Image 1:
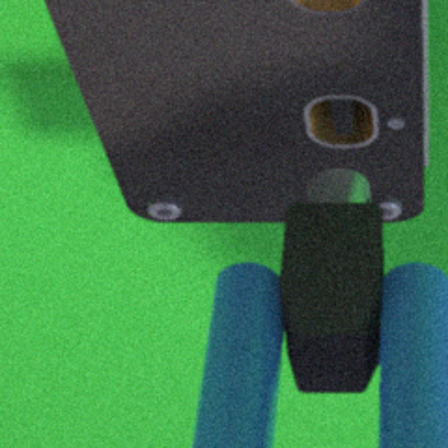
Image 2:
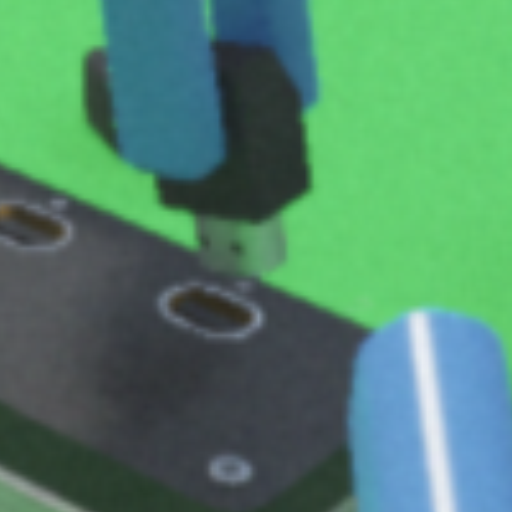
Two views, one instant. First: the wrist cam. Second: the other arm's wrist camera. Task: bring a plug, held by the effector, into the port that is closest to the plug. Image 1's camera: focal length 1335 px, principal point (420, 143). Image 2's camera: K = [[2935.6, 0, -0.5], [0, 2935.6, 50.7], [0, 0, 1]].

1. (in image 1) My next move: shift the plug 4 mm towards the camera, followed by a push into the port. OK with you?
No. Swing the plug's back end 14° away from the camera, pivoting on its tip. Then make that move, and slide it straight in.
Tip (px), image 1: (340, 197)
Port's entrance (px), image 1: (341, 122)
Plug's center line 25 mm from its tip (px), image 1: (330, 361)
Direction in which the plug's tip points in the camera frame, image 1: [0.00, -0.69, 0.72]
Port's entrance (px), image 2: (210, 311)
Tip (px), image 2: (243, 261)
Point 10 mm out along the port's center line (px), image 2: (217, 238)
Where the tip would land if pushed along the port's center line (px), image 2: (237, 324)
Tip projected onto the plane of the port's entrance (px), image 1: (342, 138)
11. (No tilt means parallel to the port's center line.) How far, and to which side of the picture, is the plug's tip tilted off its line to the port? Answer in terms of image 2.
12° to the right
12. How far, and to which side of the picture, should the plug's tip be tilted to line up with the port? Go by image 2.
12° to the left
